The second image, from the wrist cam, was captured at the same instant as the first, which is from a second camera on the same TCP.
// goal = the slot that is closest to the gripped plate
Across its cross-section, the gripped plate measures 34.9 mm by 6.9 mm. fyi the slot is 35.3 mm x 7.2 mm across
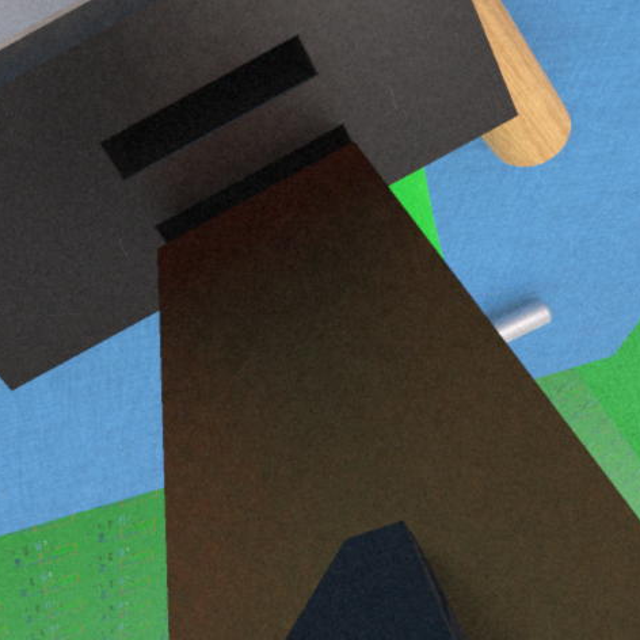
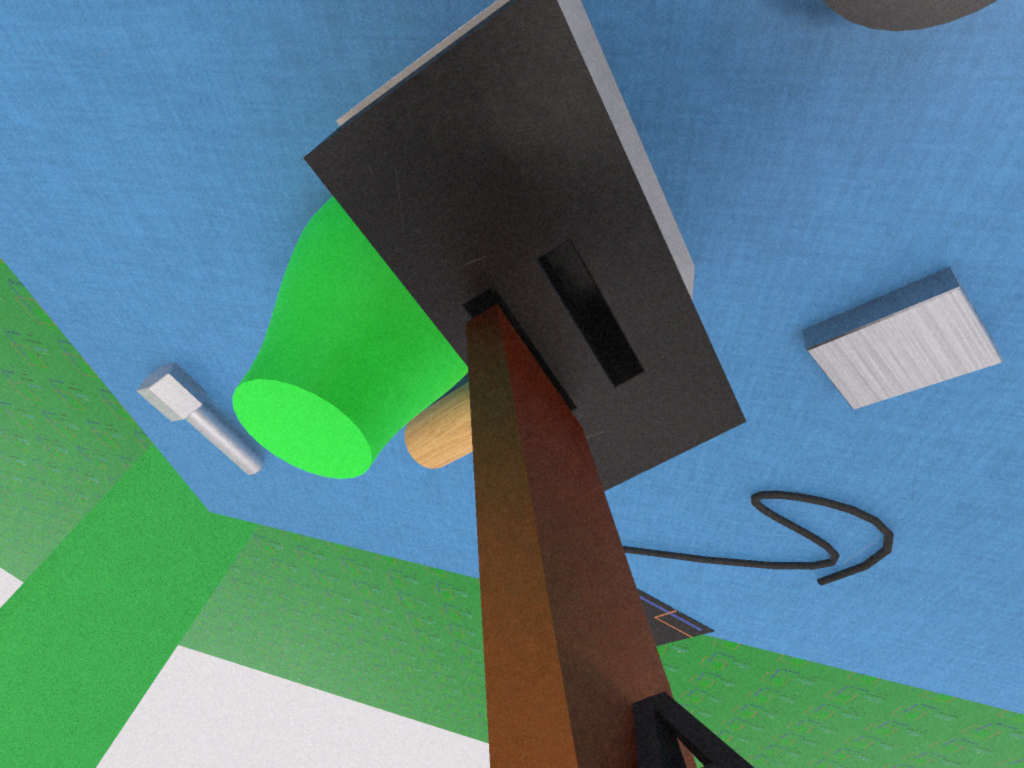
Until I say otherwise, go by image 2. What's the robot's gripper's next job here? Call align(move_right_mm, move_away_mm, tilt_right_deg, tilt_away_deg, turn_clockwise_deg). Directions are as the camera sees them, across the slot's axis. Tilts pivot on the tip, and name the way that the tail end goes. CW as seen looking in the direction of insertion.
align(-0.1, 0.0, 0, 0, 0)
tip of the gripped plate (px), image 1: x=265, y=211
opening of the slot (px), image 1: x=259, y=193
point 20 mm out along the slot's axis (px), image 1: x=279, y=252
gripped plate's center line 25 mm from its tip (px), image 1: x=295, y=299
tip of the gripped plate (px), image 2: x=528, y=378
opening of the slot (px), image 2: x=523, y=360
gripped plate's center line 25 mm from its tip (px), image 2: x=547, y=461
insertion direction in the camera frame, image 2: [-0.10, -0.54, 0.83]
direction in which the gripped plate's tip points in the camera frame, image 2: [-0.10, -0.54, 0.83]
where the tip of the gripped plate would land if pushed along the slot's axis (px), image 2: x=524, y=360
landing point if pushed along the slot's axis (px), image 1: x=258, y=192
